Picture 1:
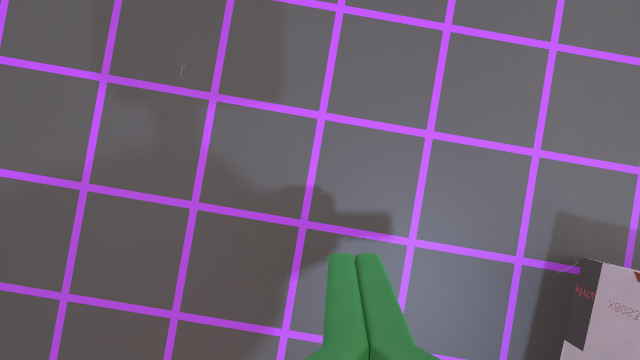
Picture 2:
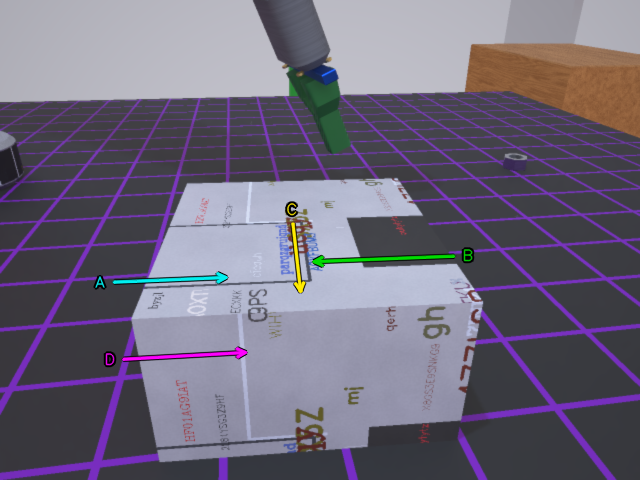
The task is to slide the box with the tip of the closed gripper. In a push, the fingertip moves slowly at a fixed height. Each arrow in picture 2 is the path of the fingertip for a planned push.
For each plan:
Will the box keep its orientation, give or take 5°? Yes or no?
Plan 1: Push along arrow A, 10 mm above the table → No
